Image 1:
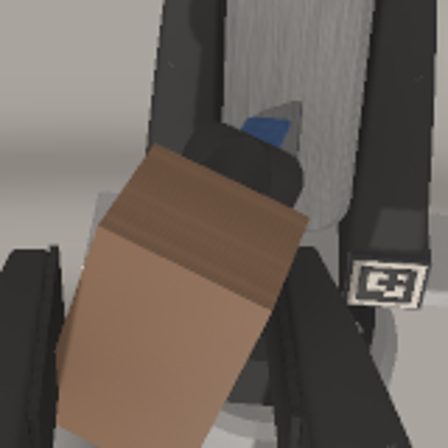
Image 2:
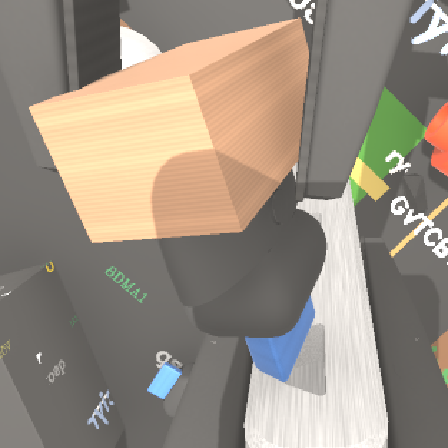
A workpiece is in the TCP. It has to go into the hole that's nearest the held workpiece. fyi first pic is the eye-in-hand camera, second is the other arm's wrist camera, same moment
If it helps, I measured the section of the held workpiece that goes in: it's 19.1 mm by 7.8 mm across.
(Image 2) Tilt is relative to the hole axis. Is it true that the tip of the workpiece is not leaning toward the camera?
No
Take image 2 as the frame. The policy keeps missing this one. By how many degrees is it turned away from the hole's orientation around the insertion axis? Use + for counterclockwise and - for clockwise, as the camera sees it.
-17°
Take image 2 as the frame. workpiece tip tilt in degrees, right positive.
13
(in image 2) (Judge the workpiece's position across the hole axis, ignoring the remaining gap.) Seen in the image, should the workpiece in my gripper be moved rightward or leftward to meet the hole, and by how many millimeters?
Rightward, 3.8 mm
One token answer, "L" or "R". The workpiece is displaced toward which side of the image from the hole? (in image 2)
L
